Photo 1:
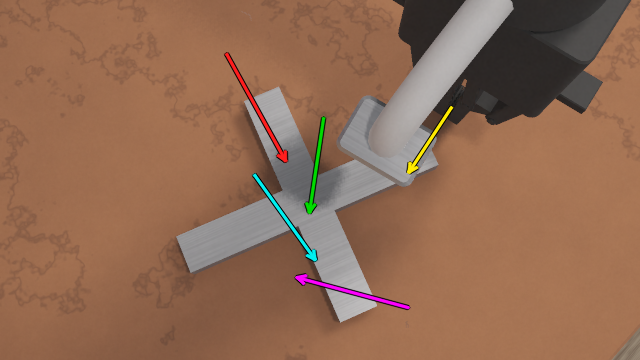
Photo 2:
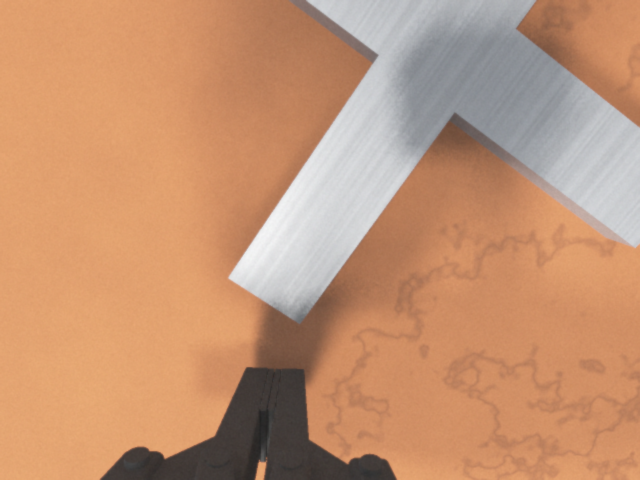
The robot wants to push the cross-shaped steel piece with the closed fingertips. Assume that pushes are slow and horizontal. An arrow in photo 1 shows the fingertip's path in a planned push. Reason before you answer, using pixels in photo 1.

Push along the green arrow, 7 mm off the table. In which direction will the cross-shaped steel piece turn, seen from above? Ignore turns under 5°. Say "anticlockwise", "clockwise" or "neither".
Center of mass: (308, 202)
Path: (323, 118) to (309, 212)
Looking along the push, its line passes 1 mm left of the center of mass.
That leaves almost no lever to turn it.
Answer: neither
